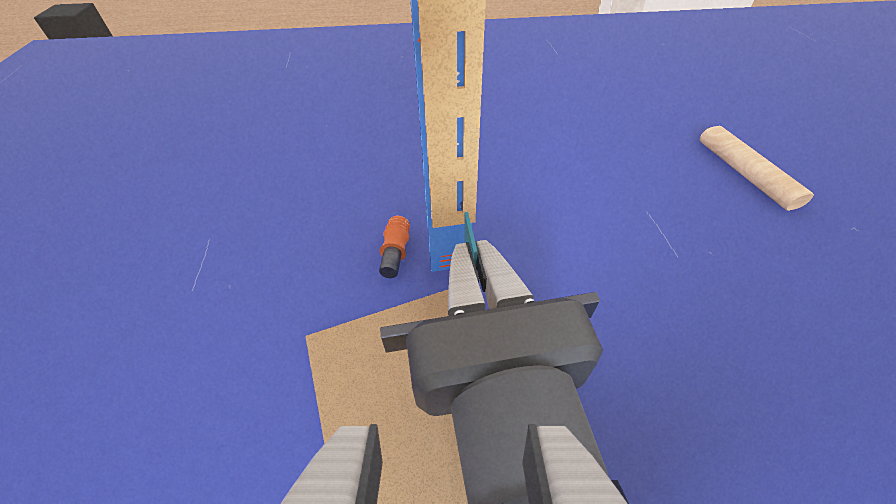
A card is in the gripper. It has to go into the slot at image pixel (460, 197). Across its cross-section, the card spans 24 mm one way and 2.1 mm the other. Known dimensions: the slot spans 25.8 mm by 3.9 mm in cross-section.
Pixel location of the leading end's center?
[466, 226]

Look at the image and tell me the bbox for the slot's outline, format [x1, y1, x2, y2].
[457, 180, 463, 214]

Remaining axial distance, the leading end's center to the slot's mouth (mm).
9 mm

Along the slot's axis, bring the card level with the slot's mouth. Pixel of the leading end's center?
[463, 216]

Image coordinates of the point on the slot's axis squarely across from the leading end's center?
[463, 207]

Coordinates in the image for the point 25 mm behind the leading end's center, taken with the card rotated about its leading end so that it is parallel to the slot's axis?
[474, 256]

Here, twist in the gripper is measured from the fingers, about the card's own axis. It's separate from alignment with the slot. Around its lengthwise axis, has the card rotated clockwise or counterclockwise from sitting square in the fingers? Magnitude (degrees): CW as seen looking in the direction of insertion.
0°

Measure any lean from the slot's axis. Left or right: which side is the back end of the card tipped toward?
Left

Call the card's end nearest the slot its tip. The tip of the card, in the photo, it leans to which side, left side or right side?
right

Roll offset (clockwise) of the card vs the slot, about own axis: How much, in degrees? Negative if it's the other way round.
0

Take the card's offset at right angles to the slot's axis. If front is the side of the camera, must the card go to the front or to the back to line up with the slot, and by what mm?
To the front, 16 mm.

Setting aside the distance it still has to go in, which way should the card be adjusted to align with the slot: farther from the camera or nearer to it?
Nearer
